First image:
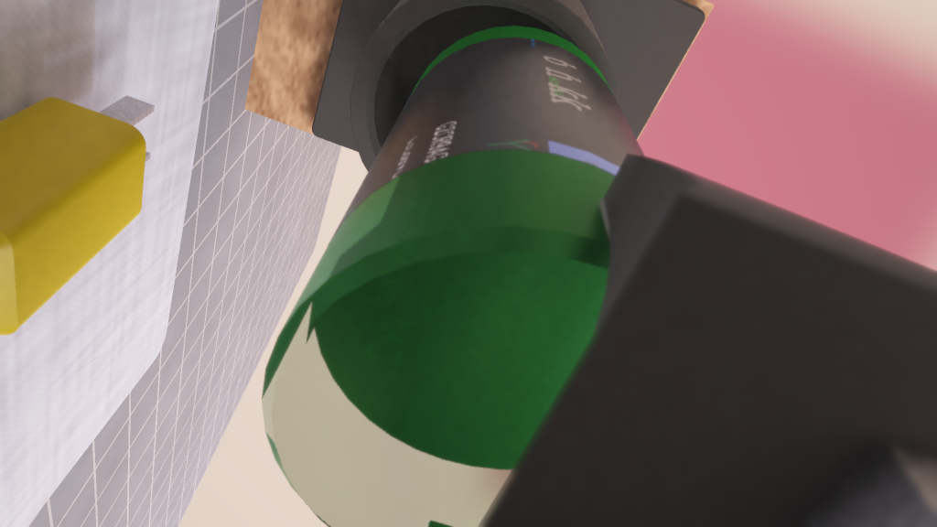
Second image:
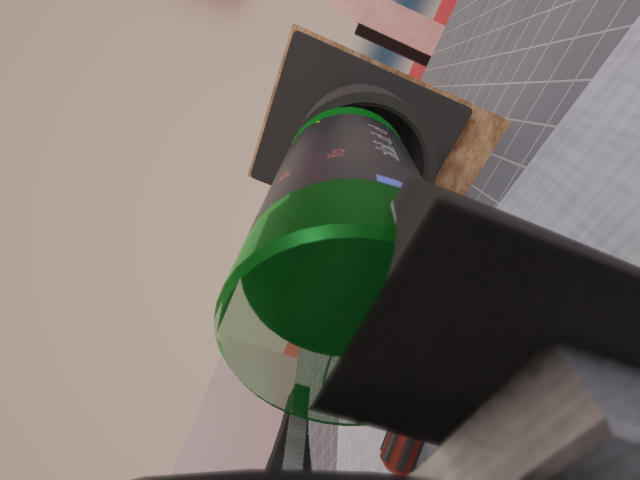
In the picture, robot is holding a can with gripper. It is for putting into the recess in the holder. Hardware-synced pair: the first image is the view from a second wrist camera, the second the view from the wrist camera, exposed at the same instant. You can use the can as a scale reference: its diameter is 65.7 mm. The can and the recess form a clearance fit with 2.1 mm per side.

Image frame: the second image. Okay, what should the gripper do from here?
Tilt the can's tail end 3° nearer to the camera, pivoting on its leading end. Shift the can 8.4 mm to the right and 3.8 mm further from the camera. Then slide it straight in.
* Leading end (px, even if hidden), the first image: (510, 135)
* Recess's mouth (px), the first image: (482, 125)
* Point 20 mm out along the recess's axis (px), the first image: (479, 150)
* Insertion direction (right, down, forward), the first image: [0.06, -0.56, 0.83]
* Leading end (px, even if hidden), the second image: (345, 168)
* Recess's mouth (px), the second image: (361, 172)
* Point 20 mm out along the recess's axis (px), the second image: (363, 183)
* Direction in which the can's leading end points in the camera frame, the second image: [0.06, -0.51, 0.86]
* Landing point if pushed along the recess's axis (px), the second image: (345, 167)
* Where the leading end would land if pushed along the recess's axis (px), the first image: (510, 133)
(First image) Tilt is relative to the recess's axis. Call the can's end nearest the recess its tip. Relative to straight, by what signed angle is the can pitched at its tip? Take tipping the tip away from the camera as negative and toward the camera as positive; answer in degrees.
-3°
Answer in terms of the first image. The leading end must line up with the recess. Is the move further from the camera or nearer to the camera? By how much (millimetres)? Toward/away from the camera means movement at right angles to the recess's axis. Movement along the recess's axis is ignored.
Nearer, 2.1 mm
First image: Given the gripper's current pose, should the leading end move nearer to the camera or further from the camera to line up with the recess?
Nearer
